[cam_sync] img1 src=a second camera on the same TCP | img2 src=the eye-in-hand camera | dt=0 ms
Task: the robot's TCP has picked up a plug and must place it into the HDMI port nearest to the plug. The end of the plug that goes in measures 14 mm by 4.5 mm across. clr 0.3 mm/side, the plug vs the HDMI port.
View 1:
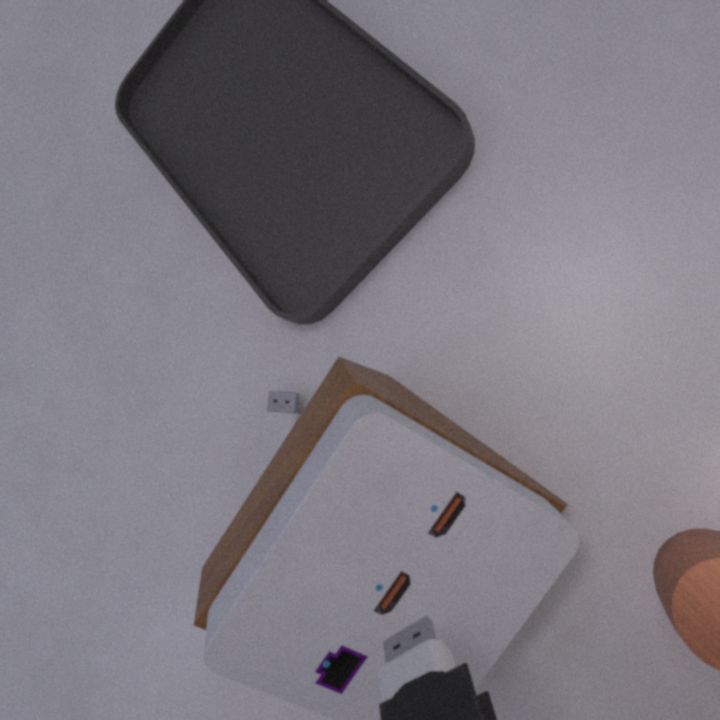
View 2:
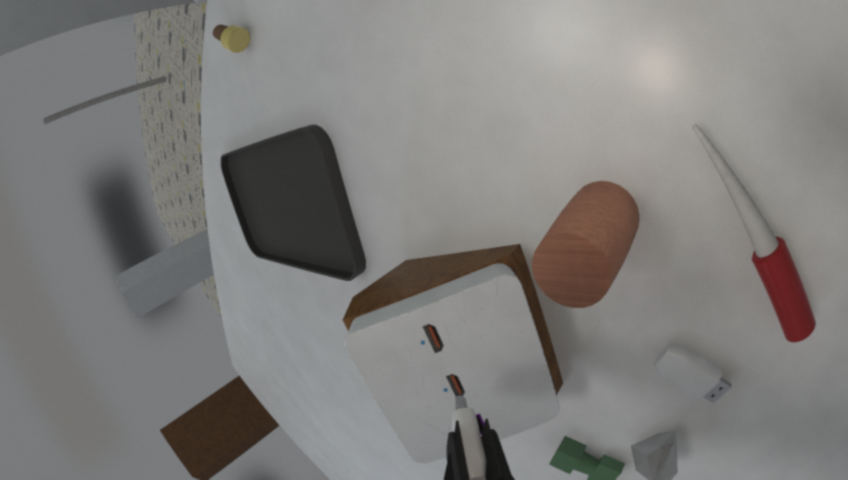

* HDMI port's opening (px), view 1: (394, 594)
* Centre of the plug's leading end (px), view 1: (409, 632)
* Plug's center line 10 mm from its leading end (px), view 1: (415, 665)
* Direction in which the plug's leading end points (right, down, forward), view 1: [-0.07, -0.38, 0.92]
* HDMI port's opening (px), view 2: (456, 386)
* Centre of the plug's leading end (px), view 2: (460, 406)
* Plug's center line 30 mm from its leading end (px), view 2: (471, 462)
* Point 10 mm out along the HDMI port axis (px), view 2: (458, 398)
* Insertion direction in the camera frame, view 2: [-0.01, -0.22, 0.98]
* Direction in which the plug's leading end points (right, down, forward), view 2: [-0.07, -0.38, 0.92]
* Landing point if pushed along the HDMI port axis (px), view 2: (456, 385)
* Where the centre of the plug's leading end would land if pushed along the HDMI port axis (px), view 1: (394, 594)

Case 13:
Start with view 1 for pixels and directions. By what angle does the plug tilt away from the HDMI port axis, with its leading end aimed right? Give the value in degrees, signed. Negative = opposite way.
8

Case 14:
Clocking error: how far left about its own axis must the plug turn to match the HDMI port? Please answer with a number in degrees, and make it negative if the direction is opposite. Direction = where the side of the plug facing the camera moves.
19

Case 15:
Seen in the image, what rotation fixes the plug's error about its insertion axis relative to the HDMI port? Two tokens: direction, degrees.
anticlockwise 19

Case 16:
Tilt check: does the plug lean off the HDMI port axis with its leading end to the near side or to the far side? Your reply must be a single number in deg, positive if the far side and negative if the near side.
-6

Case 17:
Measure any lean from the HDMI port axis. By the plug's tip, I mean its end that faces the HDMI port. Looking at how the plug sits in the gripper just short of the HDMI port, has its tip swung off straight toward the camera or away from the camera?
Its tip has swung 6° toward the camera.

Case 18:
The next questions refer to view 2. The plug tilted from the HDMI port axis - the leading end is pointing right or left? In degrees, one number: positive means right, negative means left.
-2
